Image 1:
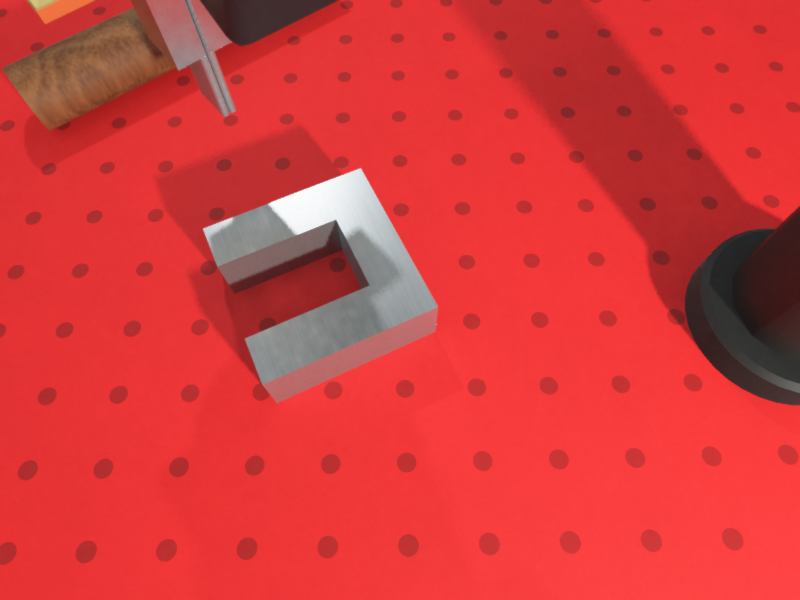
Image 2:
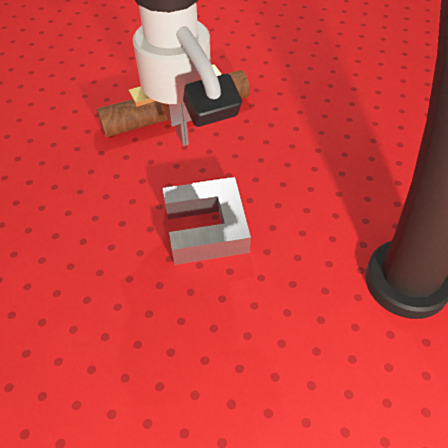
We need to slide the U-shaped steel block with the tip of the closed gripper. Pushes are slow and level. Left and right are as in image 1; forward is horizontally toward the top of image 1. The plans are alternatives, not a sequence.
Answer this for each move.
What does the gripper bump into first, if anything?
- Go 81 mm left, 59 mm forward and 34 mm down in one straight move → The rod
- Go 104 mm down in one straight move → The table
